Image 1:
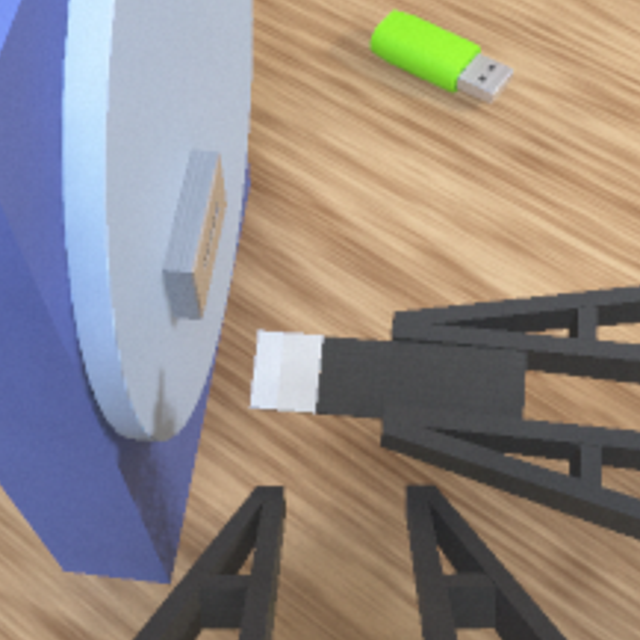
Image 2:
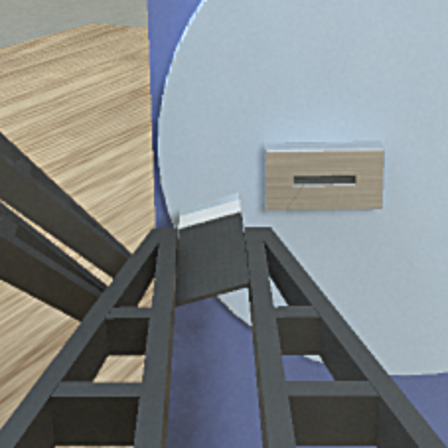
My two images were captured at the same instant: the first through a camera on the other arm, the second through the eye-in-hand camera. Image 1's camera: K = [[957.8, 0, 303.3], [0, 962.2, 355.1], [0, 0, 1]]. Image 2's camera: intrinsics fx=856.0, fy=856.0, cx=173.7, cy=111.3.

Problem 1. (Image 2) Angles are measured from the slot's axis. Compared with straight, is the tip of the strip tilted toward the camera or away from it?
The tip is tilted 3° away from the camera.
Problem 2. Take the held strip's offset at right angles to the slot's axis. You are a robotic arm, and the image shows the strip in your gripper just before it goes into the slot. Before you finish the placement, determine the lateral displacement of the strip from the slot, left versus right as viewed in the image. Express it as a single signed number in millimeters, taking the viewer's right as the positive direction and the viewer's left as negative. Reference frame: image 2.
-23.7 mm
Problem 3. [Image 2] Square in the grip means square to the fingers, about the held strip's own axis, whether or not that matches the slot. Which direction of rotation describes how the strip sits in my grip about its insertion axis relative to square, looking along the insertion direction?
Counterclockwise
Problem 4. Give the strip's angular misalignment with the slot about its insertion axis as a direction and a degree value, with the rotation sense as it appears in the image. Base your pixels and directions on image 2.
anticlockwise 16 deg
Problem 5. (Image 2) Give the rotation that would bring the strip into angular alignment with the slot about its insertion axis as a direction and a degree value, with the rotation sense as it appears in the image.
clockwise 16 deg
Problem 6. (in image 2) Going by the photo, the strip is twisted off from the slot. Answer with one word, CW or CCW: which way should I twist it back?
CW
